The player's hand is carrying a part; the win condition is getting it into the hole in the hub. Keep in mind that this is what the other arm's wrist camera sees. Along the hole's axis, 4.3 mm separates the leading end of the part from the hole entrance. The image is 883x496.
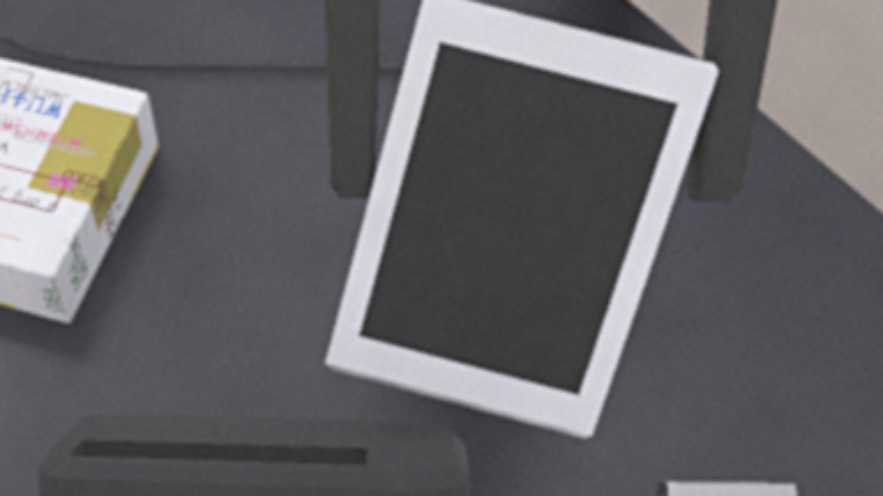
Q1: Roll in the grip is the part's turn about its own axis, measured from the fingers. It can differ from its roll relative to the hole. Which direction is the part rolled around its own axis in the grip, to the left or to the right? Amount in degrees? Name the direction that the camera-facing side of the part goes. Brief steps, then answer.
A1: Across its leading end, its midline runs from (330, 365) to (581, 433)
Square in the fingers, that would run from (330, 365) to (581, 433)
So it's rolled about 0°
Answer: 0°

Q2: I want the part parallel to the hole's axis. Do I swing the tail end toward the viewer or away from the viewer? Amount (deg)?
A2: Toward, 2°

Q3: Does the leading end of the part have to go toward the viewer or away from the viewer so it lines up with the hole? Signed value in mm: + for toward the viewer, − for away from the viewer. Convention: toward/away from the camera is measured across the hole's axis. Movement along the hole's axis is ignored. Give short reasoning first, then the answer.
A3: Leading end at (455, 399), hole at (219, 452)
Gap along the axis ≈ 4.3 mm
Pushed straight in, it lands at (454, 431)
Its miss has a component of 24.6 px away from the viewer
Scale that way ≈ 2.06 px/mm
Offset = 24.6 / 2.06 = 11.9 mm
Answer: +11.9

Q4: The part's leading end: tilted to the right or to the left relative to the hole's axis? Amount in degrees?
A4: Left, 14°

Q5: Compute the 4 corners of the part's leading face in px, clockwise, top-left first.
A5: (332, 362), (579, 429), (584, 437), (329, 368)

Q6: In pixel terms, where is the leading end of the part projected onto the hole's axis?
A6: (219, 418)
